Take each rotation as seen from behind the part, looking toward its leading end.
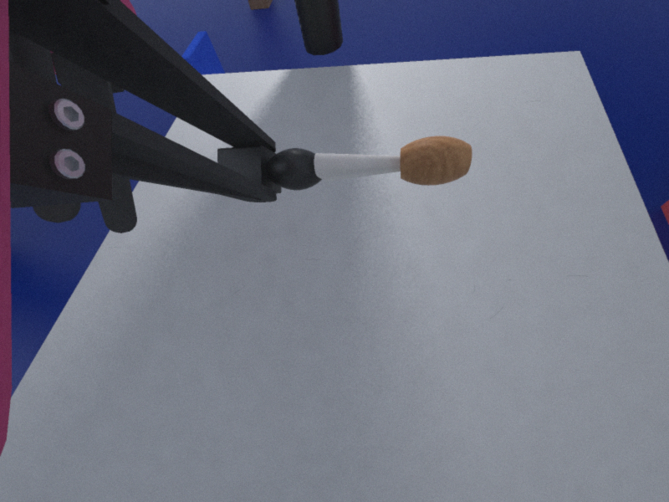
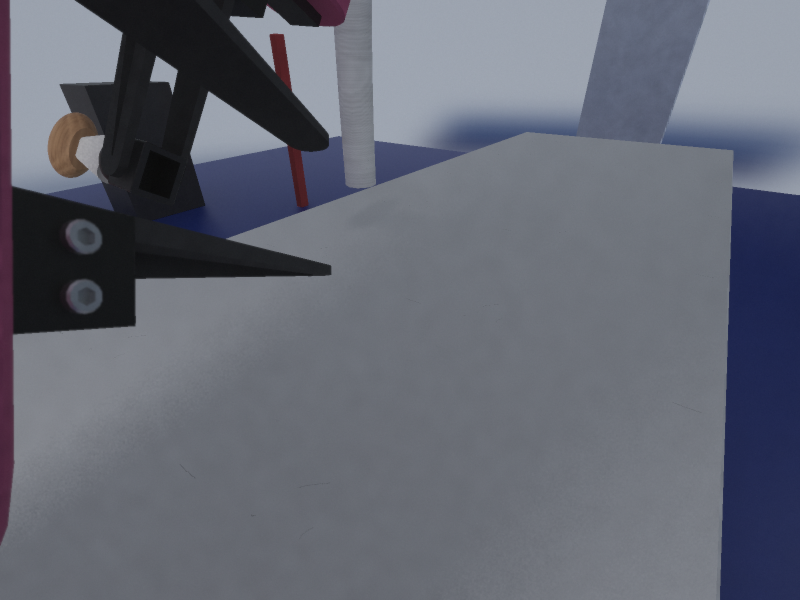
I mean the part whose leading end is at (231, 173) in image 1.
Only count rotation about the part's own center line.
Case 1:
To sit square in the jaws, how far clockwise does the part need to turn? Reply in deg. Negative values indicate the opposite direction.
+5
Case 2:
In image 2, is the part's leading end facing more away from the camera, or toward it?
toward
